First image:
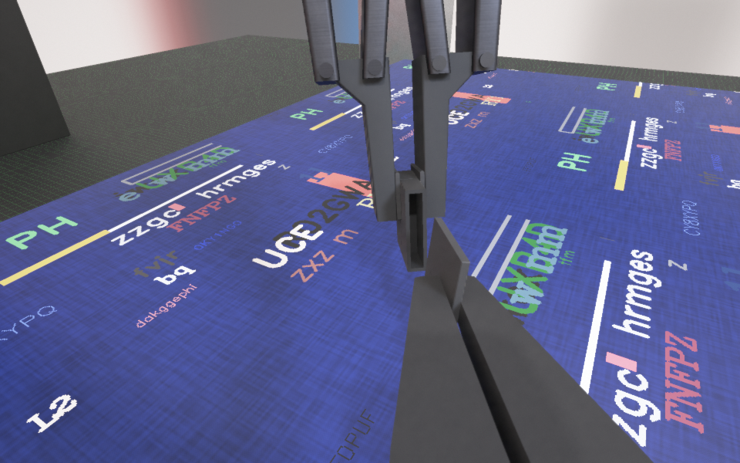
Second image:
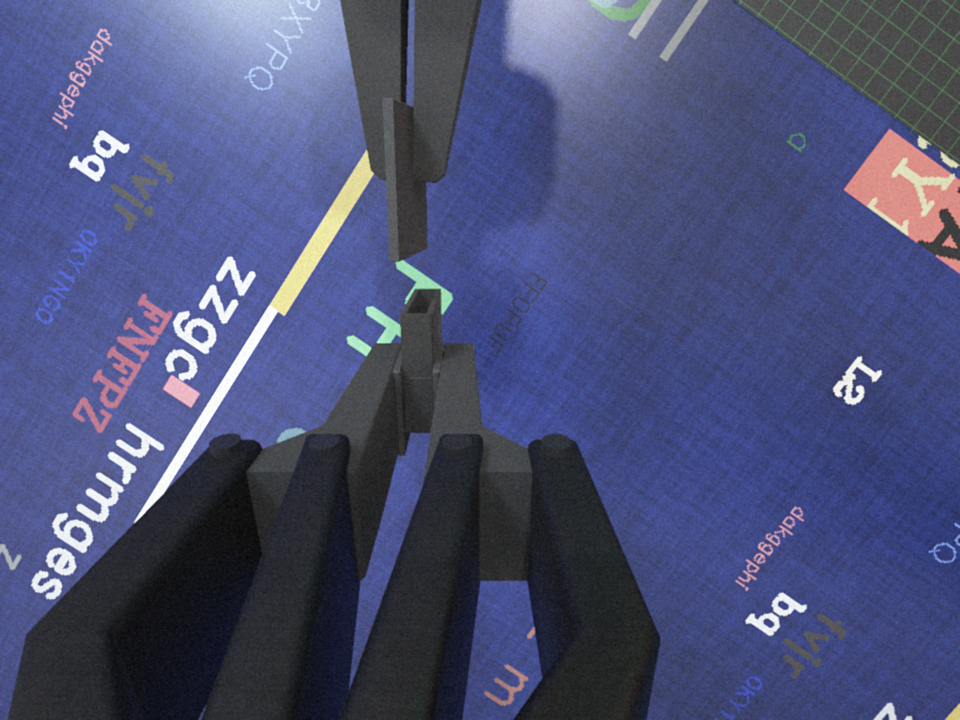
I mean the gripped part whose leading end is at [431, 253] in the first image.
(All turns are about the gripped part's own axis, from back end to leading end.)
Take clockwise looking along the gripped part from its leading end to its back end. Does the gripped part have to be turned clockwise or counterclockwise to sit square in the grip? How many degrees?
Clockwise, 7°

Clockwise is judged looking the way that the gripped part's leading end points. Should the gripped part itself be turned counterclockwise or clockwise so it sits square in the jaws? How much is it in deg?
Counterclockwise, 7°

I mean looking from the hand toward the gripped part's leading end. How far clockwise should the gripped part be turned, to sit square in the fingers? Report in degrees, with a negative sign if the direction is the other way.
-7

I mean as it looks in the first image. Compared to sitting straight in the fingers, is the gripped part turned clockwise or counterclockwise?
Clockwise
